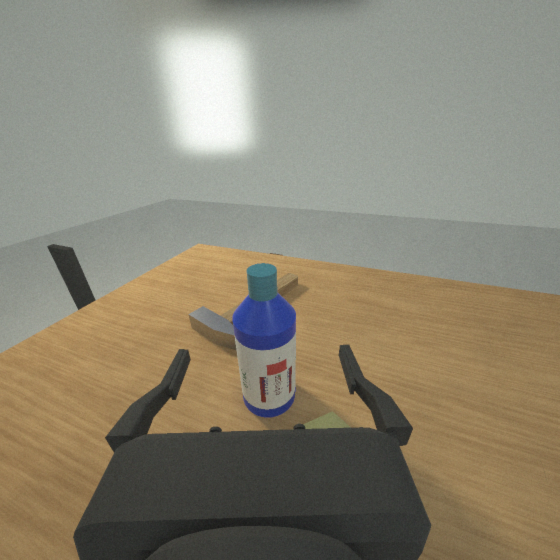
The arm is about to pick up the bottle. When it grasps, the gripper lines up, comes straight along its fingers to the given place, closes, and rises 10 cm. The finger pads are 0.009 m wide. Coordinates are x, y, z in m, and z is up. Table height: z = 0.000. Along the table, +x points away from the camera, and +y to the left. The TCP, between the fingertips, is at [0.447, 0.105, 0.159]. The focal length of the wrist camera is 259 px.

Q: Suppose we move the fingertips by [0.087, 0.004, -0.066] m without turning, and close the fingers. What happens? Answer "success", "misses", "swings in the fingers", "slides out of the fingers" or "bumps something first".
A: success

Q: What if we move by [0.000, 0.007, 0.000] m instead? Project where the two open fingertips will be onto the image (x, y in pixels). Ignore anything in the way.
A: [178, 354] and [327, 350]

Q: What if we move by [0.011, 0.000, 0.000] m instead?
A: [194, 342] and [335, 337]
